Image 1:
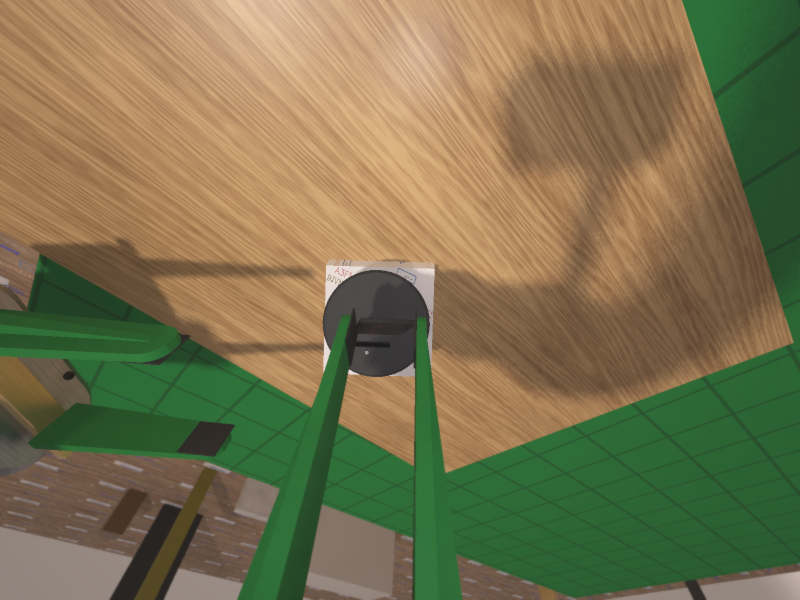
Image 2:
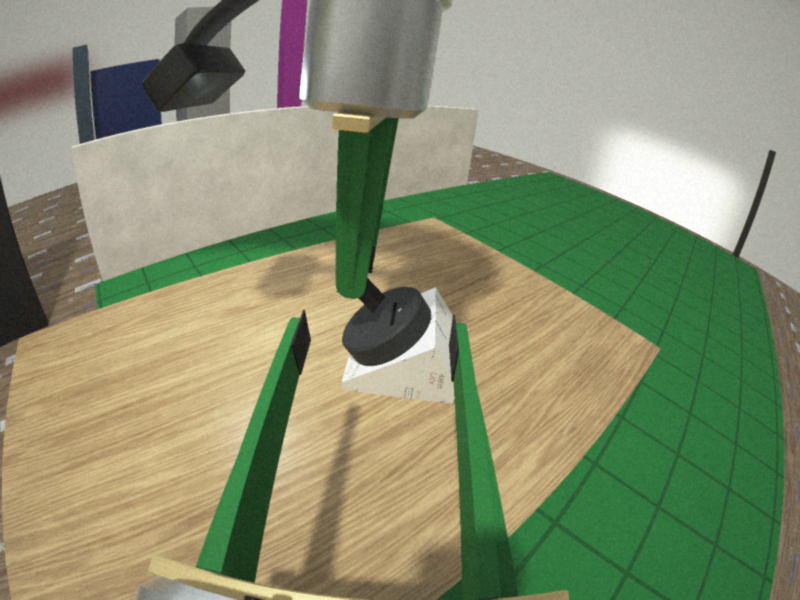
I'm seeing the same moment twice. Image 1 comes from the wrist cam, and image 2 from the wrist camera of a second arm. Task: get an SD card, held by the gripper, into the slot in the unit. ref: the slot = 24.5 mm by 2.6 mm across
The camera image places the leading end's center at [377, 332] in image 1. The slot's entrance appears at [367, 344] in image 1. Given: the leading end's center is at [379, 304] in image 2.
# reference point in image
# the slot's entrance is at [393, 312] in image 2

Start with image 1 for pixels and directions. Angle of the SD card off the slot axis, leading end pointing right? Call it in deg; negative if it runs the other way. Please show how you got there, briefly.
Leading end at [377, 332]
30 mm back along its center line: [388, 322]
If it were straight, that would be at [369, 341]
The difference has a component of 18.0 px right
At about 2.33 px/mm, that's 18.0 / 2.33 = 7.7 mm
Its rear end leans asin(7.7 / 30) = 15° that way, so its leading end points left
=> -15
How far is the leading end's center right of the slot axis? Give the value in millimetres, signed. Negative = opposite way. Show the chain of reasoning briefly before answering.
Leading end at [377, 332], slot at [367, 344]
Gap along the axis ≈ 6.1 mm
Pushed straight in, it lands at [378, 331]
Its miss has a component of 11.3 px right
Scale that way ≈ 1.85 px/mm
Offset = 11.3 / 1.85 = 6.1 mm
=> 6.1
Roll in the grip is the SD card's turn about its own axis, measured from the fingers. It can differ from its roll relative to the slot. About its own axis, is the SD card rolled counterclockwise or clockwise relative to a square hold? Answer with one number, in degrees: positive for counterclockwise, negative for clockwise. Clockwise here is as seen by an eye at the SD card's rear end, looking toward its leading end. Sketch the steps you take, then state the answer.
Across its leading end, its midline runs from [353, 331] to [399, 333]
Square in the fingers, that would run from [353, 330] to [399, 334]
So it's rolled about 2° counterclockwise
=> 2
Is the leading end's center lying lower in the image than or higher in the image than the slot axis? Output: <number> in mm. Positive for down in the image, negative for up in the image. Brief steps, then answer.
Leading end at [377, 332], slot at [367, 344]
Gap along the axis ≈ 6.1 mm
Pushed straight in, it lands at [378, 331]
Its miss has a component of 13.1 px up in the image
Scale that way ≈ 1.85 px/mm
Offset = 13.1 / 1.85 = 7.1 mm
=> -7.1
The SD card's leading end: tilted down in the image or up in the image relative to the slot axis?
down
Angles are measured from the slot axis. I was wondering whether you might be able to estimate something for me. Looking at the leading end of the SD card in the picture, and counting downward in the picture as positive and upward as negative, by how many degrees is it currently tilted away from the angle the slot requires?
+16°
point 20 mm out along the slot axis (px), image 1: [361, 351]
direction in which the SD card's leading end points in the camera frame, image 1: [-0.24, 0.25, 0.94]
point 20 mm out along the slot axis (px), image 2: [375, 287]
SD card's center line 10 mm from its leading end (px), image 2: [368, 292]
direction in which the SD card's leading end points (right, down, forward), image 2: [0.68, 0.72, 0.11]
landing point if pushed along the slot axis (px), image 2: [384, 311]
